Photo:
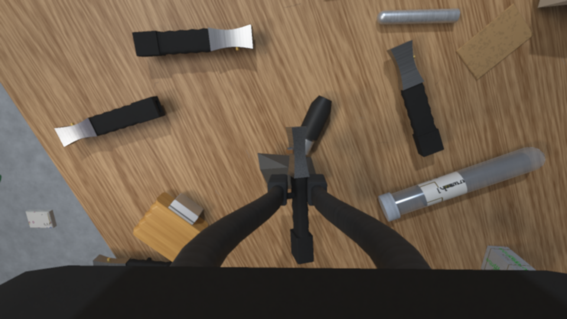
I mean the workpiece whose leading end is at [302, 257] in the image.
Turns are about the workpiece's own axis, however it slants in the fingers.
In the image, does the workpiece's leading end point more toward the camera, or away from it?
Away

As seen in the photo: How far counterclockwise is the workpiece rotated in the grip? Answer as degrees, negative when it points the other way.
16.3
